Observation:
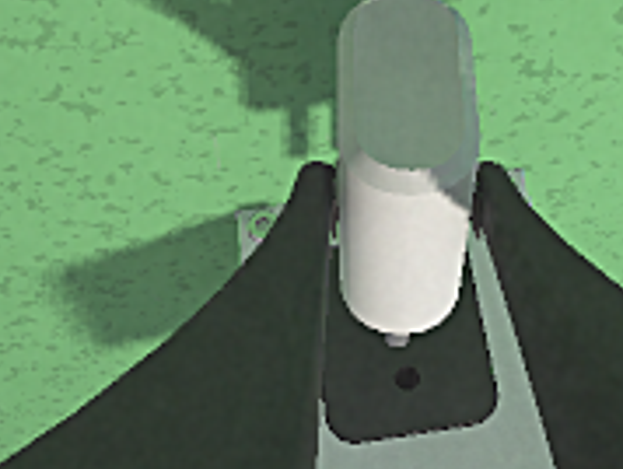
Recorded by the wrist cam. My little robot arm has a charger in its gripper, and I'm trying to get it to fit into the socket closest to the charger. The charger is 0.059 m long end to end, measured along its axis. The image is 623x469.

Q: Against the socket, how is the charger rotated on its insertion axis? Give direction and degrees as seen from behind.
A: Clockwise 7°

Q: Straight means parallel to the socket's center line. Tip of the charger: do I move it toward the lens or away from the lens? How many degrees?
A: Away from the lens, 4°

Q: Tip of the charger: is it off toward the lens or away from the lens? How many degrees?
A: Toward the lens, 4°

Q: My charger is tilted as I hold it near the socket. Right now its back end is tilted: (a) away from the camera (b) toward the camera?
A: a

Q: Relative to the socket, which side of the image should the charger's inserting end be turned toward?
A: Right
